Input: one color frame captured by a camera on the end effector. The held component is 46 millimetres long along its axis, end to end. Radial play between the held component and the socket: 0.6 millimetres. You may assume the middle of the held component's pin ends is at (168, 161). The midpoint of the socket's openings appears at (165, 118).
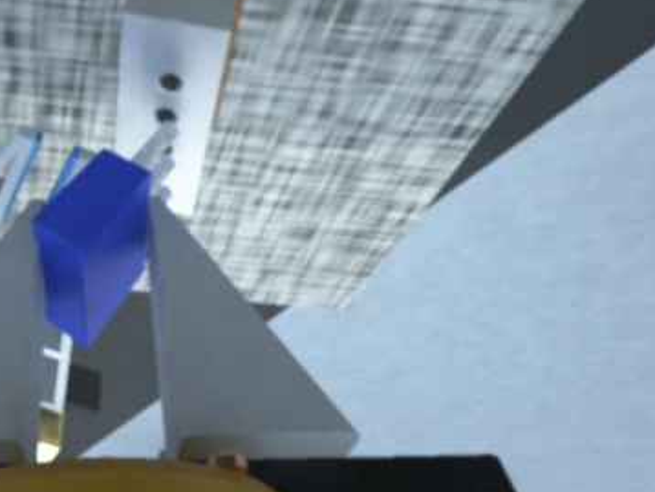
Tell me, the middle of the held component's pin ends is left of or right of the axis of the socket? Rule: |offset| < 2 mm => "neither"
right

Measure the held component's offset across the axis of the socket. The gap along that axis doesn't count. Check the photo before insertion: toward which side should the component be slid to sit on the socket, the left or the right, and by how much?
The left, 3.7 mm

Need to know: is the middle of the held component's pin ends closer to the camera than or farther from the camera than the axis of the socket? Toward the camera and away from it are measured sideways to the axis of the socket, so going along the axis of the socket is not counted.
farther

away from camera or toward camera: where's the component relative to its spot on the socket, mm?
away from camera, 8.2 mm

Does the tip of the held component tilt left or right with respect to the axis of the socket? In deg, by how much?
right, 19.8 degrees

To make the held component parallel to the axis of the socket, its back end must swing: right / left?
right

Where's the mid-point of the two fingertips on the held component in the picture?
(95, 219)

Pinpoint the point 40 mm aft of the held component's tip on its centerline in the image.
(77, 268)

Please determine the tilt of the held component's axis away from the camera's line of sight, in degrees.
51.4 degrees

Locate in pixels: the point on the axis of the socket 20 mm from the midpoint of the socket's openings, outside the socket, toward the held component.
(150, 171)

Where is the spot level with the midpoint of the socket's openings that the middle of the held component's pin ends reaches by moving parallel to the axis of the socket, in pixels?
(173, 142)
